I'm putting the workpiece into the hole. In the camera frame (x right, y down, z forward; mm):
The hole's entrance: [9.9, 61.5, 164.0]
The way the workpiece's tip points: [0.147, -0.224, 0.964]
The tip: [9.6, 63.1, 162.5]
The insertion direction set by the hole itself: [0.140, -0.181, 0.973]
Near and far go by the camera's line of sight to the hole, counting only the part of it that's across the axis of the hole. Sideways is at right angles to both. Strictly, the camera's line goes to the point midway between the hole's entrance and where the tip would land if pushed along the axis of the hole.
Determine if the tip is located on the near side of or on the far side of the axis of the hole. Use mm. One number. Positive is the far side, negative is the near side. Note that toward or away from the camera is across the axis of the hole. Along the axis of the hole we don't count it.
1.3
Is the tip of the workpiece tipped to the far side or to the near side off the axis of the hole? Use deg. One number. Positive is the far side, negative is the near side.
-3
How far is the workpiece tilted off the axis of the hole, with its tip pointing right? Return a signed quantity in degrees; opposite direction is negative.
0
